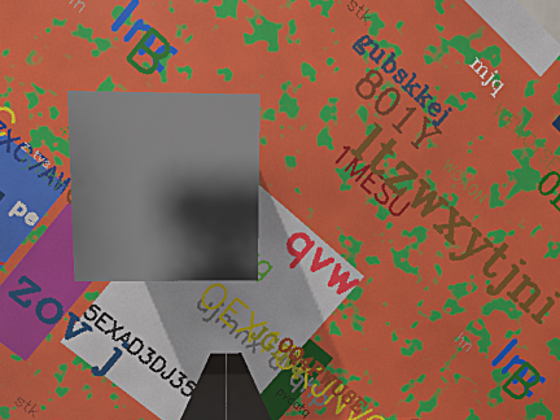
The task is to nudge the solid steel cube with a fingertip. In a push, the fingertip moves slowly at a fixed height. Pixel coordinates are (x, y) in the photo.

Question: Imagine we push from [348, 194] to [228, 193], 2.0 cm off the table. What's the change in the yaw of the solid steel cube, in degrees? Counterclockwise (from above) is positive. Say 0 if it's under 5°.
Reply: 0
